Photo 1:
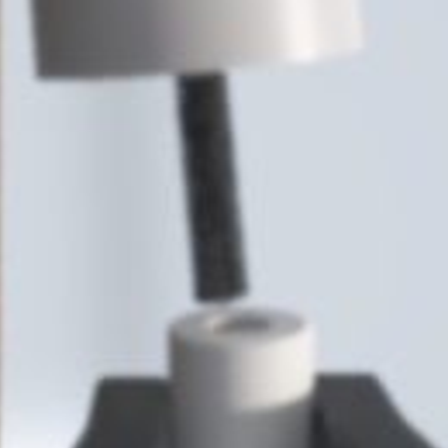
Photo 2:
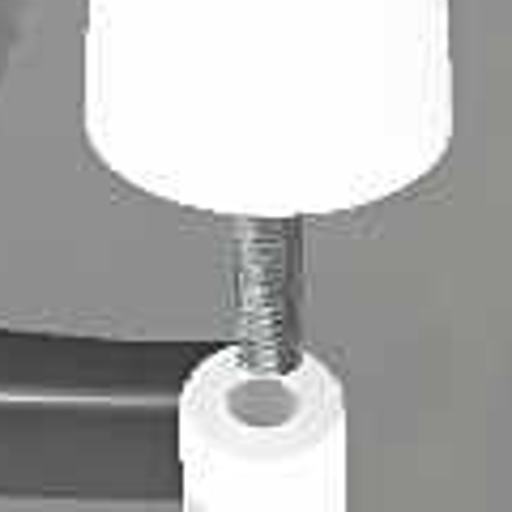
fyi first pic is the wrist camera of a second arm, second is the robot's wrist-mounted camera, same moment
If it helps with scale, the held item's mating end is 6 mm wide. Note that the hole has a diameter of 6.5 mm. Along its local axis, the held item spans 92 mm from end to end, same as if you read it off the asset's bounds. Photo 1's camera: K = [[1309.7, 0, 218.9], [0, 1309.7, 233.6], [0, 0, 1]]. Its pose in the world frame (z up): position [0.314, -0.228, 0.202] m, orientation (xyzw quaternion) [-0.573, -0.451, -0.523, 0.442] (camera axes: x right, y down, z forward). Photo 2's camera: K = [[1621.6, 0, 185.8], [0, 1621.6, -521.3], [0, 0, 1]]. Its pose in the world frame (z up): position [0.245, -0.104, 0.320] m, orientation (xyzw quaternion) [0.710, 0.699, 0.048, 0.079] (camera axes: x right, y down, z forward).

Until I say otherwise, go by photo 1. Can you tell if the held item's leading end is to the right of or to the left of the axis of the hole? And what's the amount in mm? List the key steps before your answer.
Tip at (221, 298), hole at (239, 324)
Gap along the axis ≈ 2.5 mm
Pushed straight in, it lands at (222, 322)
Its miss has a component of 17.4 px left
Scale that way ≈ 10.16 px/mm
Offset = 17.4 / 10.16 = 1.7 mm
Answer: Left, 1.7 mm

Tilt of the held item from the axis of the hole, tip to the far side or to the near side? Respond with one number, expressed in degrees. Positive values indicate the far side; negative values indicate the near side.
-1

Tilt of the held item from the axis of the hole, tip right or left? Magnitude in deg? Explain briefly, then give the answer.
Tip at (221, 298)
20 mm back along its center line: (202, 95)
If it were straight, that would be at (220, 94)
The difference has a component of 18.4 px left
At about 10.49 px/mm, that's 18.4 / 10.49 = 1.8 mm
Its back end leans asin(1.8 / 20) = 5° that way, so its tip points right
Answer: Right, 5°

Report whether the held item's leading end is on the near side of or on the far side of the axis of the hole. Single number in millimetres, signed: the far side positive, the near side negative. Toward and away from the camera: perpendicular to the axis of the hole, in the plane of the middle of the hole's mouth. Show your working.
Photo 1: tip at (221, 298), hole at (239, 324)
Photo 2: tip at (269, 359), hole at (262, 398)
Let g be the gap along the axis, d the offset away from photo 1's camera, and s the offset to the right in photo 1
s ≈ -1.7 mm
In photo 1 it looks 2.5 mm out along the axis: 0.96 g + 0.27 d = 2.5
In photo 2 it looks 0.6 mm across the axis (right is positive): 1.0 d + 0.04 s = 0.6
Solving: g = 2.4 mm, d = 0.7 mm
Answer: 0.7
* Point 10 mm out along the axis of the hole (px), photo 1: (239, 224)
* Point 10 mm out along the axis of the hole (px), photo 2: (261, 299)
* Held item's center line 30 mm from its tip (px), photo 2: (267, 35)
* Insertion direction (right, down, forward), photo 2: [0.02, 0.98, 0.22]
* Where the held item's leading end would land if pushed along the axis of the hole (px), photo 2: (269, 383)
